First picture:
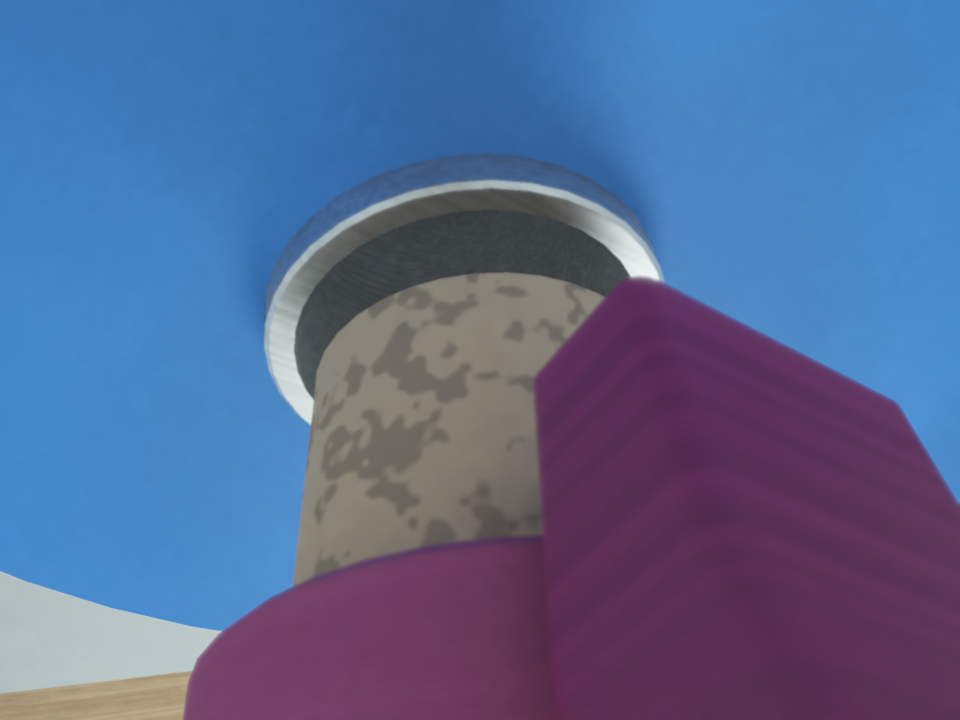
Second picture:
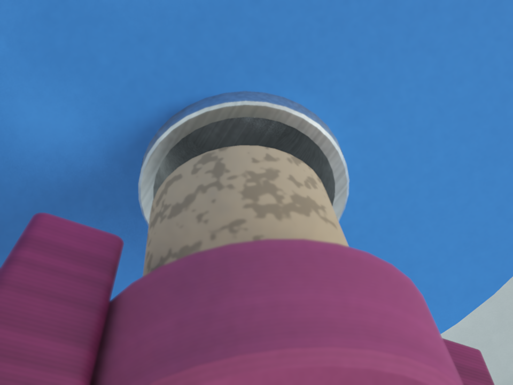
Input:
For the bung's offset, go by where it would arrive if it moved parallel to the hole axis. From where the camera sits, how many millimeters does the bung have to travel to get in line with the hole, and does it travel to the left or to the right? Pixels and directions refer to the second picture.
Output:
0.9 mm, to the right
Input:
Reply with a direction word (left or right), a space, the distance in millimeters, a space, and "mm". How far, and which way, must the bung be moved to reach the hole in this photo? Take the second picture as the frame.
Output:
right 0.9 mm
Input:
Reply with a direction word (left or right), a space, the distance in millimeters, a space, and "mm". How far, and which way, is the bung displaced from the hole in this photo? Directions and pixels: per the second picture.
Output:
left 0.9 mm
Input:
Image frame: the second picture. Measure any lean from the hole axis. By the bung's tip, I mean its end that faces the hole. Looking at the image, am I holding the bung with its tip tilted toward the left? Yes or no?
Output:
Yes
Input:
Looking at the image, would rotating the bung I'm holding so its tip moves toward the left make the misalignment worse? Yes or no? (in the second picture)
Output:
Yes
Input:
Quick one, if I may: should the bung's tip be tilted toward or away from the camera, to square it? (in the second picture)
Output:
Away
